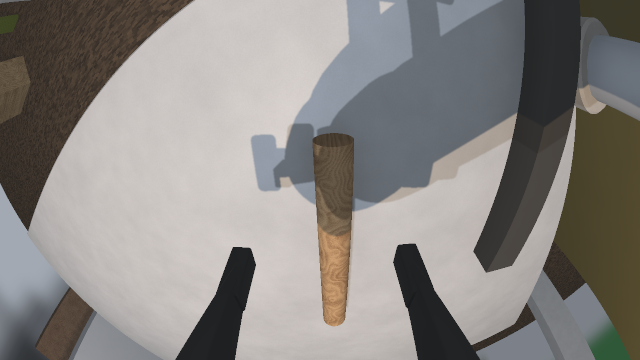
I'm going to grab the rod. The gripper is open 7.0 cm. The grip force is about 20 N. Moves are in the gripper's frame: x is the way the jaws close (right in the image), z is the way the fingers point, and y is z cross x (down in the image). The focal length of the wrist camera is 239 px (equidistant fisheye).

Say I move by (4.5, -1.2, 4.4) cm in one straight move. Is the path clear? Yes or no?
No

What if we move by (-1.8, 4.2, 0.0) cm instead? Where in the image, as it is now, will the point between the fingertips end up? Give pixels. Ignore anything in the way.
(296, 302)

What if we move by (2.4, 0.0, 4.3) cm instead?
(361, 205)

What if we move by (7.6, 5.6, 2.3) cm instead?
(426, 277)

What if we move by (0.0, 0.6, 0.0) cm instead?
(324, 265)
